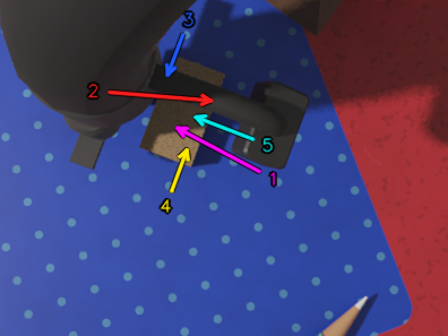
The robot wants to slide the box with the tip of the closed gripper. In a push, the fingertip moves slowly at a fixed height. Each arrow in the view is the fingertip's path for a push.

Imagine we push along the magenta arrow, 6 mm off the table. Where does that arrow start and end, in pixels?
From (259, 171) to (177, 128)

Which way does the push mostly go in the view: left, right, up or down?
left

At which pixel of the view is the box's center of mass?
(182, 111)

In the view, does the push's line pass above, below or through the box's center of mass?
Below it

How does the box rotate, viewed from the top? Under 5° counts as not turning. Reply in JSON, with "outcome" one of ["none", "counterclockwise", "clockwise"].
{"outcome": "clockwise"}
